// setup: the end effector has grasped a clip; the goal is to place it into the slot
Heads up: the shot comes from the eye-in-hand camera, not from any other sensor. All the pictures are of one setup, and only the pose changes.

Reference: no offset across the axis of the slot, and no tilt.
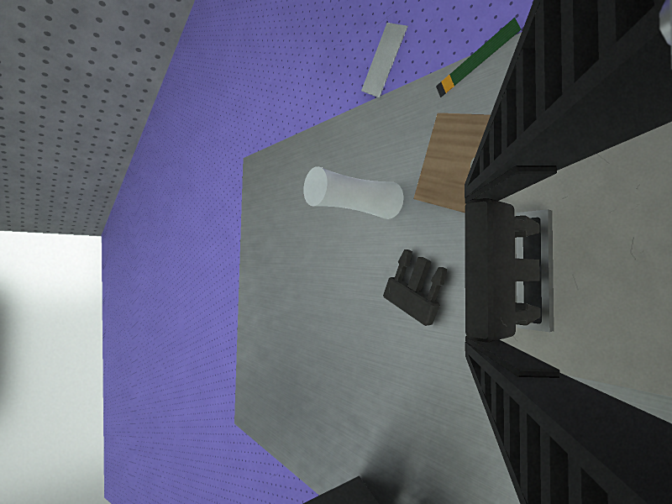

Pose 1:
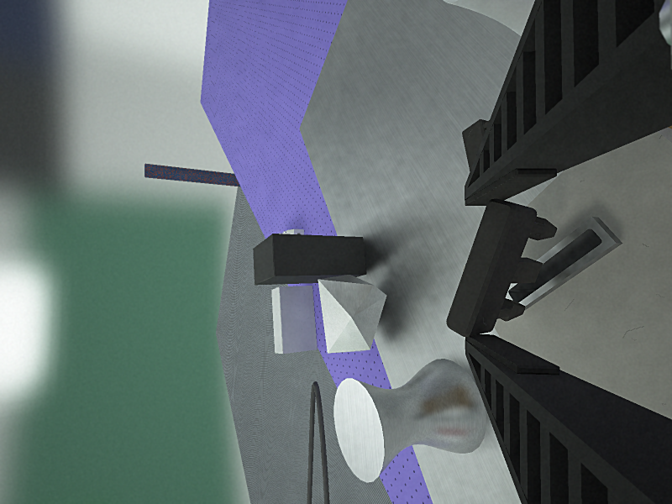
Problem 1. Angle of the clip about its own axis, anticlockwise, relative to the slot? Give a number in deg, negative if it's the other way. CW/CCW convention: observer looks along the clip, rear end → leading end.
32.5
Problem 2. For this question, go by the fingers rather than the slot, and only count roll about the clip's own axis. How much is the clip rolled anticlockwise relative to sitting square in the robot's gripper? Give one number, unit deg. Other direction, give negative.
-21.1
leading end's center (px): (531, 270)
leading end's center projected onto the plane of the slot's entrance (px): (537, 269)

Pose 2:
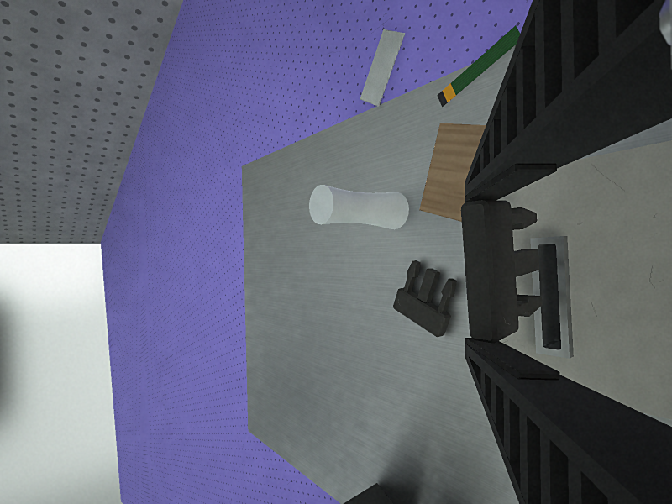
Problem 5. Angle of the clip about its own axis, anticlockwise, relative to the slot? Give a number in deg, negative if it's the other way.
-0.8
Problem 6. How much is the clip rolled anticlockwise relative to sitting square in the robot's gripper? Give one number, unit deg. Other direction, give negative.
0.0
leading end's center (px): (531, 259)
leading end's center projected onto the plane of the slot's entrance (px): (537, 259)

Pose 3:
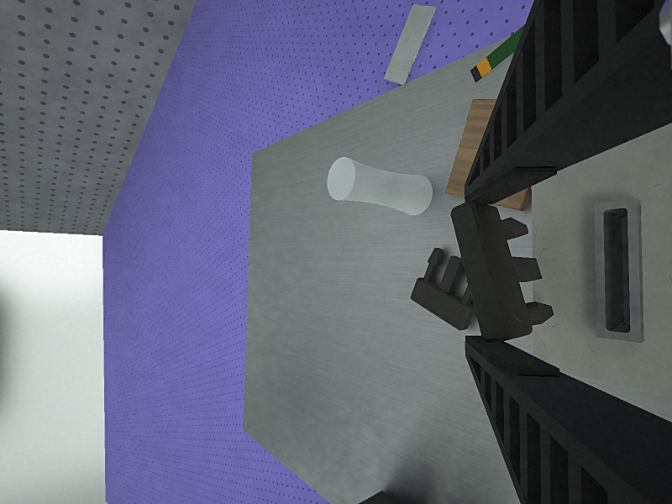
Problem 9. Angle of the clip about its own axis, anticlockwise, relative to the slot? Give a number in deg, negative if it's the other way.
15.5
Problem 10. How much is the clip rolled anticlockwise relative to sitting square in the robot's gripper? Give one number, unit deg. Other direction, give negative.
15.5
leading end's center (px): (531, 270)
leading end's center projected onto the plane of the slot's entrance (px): (532, 270)

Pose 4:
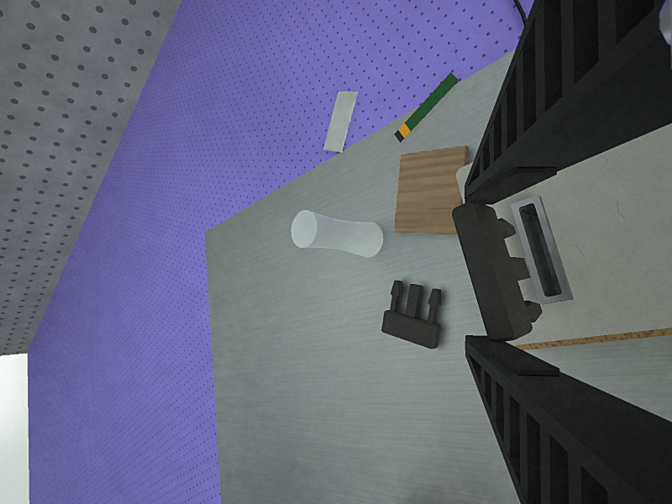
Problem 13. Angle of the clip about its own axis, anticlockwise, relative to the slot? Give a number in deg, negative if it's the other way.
1.3
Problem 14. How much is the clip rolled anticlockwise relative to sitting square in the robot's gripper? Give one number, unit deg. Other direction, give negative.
16.4
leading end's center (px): (520, 269)
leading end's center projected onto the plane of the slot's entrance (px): (532, 271)

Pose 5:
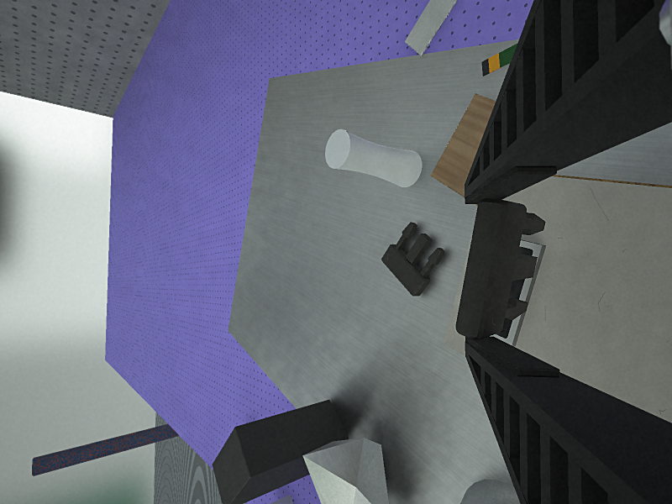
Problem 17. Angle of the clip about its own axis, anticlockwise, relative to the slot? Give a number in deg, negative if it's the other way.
3.8
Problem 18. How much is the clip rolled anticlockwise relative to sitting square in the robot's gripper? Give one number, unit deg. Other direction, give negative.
-12.7
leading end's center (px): (527, 265)
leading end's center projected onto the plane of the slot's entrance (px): (540, 266)

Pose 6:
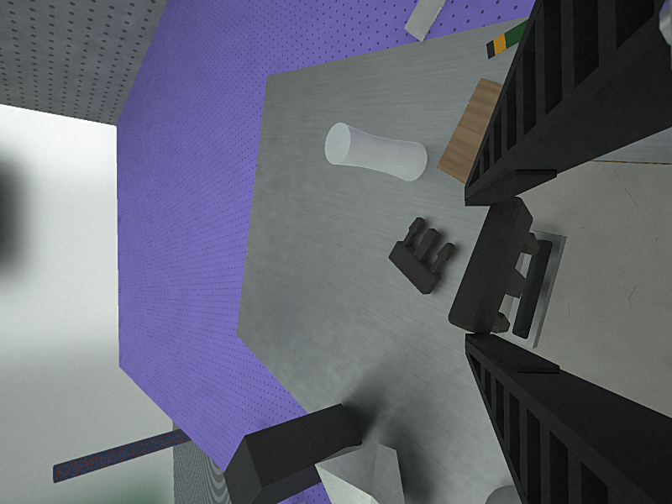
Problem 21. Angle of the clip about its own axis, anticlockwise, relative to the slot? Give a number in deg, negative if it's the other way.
0.4
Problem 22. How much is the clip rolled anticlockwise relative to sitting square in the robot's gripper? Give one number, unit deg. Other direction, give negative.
-16.2
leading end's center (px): (515, 287)
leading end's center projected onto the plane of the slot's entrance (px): (522, 286)

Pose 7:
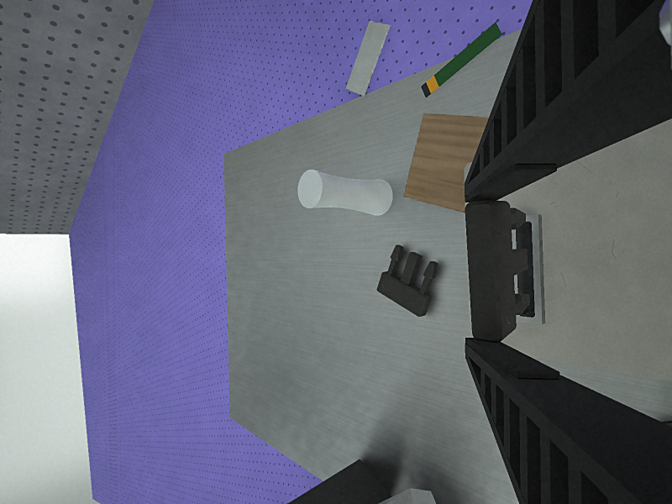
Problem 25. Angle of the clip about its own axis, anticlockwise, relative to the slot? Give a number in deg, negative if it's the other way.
-0.5
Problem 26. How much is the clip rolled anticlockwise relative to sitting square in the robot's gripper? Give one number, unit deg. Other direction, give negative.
0.1
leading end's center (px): (519, 258)
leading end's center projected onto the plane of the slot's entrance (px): (531, 257)
